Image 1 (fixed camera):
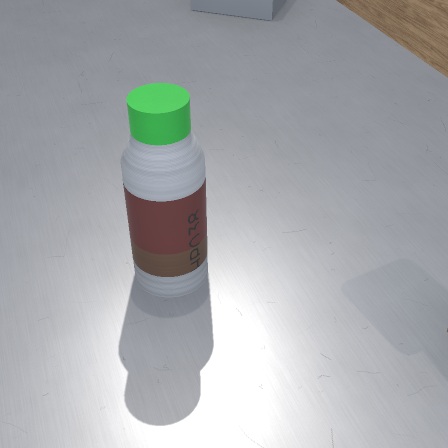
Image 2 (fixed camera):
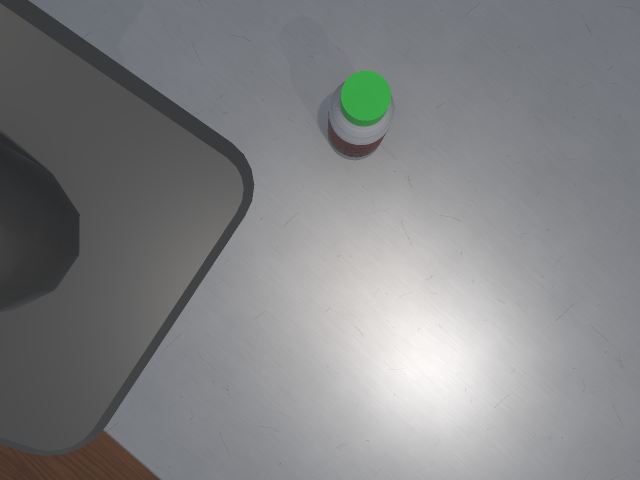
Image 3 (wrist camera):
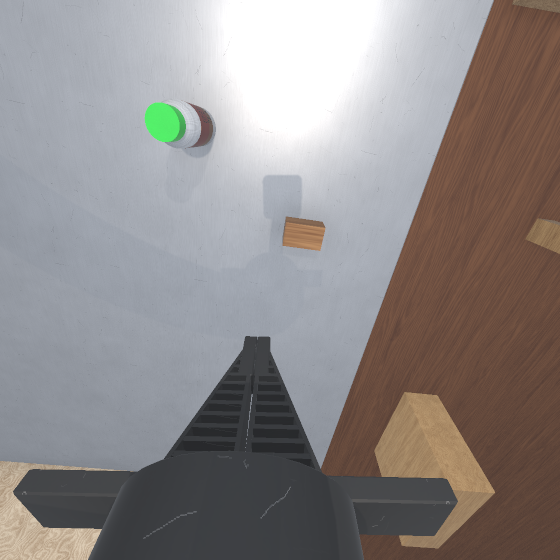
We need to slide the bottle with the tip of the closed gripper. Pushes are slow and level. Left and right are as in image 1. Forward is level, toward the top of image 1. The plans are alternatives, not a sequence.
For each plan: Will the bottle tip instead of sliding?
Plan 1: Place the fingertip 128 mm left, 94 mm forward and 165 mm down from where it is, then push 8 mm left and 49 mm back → Yes
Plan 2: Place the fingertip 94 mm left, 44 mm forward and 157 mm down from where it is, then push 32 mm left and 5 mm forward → Yes
